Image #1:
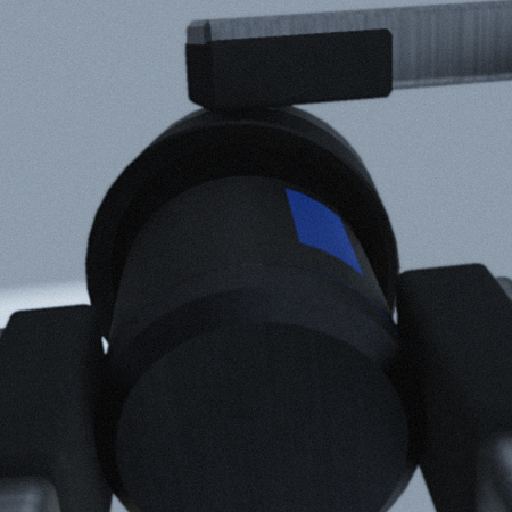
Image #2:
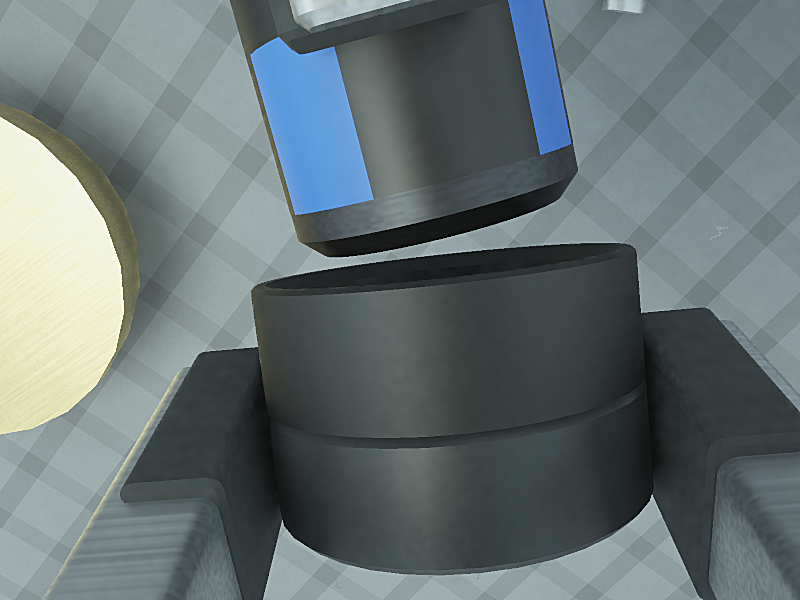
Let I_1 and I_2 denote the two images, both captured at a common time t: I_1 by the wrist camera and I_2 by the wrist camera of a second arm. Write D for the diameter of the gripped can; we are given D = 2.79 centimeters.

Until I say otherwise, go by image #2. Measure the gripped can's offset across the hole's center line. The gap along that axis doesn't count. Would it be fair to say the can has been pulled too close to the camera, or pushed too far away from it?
pulled
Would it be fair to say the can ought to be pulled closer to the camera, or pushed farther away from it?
pushed
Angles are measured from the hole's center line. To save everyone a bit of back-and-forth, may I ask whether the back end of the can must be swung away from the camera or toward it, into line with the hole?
Away
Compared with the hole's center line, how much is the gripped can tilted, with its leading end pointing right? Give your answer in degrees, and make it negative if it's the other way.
8
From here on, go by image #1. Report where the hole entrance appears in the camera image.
(239, 279)
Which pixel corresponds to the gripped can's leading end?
(244, 285)
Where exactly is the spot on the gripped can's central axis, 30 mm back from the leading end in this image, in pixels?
(260, 444)
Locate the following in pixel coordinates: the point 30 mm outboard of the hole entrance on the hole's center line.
(217, 387)
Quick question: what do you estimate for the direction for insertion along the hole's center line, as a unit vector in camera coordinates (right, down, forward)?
[0.11, -0.29, 0.95]
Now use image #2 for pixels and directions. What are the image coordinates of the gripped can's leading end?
(440, 223)
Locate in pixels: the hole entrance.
(439, 264)
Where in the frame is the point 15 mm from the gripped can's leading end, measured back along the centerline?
(403, 70)
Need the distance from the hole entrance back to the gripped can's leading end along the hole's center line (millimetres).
4.0 mm
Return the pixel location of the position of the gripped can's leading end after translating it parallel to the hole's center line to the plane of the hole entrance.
(444, 263)
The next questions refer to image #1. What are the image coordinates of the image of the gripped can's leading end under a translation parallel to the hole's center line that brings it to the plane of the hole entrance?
(246, 275)
